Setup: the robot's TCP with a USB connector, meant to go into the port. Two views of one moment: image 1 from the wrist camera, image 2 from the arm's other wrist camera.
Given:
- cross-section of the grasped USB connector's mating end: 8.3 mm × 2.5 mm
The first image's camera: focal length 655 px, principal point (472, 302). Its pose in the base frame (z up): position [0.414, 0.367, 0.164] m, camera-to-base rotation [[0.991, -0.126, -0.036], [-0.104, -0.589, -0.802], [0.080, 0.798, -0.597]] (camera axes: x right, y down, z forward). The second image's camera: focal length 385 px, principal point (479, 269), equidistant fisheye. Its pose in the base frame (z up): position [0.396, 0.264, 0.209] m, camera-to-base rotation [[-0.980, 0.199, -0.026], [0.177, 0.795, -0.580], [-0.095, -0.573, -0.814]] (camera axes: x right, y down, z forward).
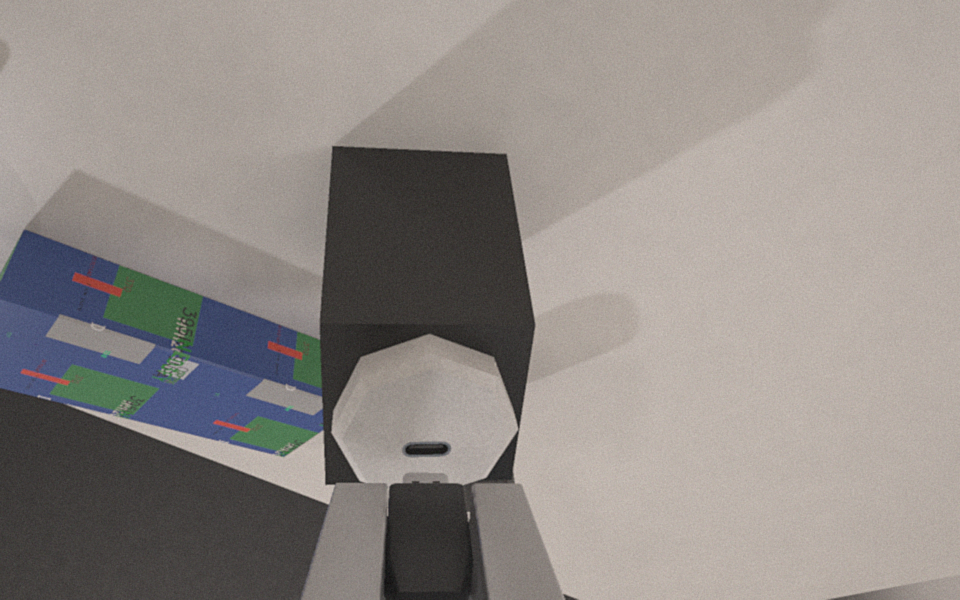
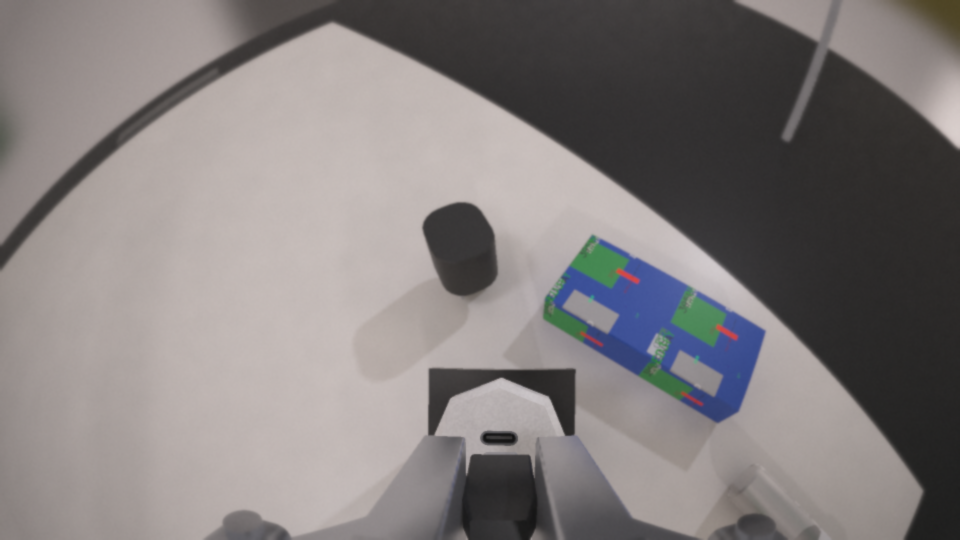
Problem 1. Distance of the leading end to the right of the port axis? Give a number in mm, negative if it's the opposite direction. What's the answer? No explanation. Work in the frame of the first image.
-0.7
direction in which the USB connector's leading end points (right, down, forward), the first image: [-0.08, -0.34, 0.94]
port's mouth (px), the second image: (499, 438)
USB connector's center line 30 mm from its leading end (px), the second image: (499, 531)
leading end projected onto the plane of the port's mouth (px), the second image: (502, 446)
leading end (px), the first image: (425, 477)
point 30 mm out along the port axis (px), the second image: (489, 473)
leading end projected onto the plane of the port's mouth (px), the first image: (422, 441)
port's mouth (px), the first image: (426, 449)

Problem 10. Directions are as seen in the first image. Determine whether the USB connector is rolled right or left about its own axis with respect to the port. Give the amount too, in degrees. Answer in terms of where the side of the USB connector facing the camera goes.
0°
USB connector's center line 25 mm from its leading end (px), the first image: (428, 577)
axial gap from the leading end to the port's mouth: 9.8 mm

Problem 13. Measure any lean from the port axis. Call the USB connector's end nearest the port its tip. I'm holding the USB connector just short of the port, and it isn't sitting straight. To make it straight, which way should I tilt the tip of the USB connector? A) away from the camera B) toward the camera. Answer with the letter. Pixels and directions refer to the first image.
B

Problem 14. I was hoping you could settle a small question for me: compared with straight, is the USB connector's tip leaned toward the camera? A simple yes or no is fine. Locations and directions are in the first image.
No

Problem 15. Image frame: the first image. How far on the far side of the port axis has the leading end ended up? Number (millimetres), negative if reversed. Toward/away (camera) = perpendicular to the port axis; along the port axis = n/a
-2.2

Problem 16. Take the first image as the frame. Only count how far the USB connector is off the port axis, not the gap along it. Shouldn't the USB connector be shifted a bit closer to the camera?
No
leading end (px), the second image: (500, 456)
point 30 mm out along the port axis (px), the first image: (438, 580)
